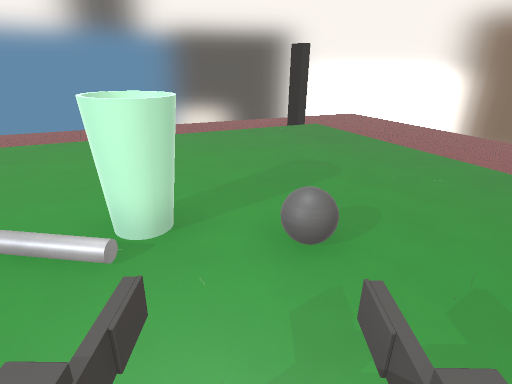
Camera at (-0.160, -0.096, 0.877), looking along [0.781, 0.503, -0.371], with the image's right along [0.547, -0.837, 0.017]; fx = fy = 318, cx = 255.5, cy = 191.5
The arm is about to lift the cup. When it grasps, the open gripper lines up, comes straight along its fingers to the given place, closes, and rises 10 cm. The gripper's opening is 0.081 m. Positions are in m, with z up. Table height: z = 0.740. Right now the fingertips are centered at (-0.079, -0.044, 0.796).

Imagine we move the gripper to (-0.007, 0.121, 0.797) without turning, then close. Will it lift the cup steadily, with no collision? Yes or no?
Yes

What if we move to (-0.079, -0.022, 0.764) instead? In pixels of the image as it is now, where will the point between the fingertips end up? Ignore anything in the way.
(212, 335)

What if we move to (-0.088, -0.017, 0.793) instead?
(186, 289)

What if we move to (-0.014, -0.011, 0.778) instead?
(266, 240)

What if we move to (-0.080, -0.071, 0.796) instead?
(320, 331)
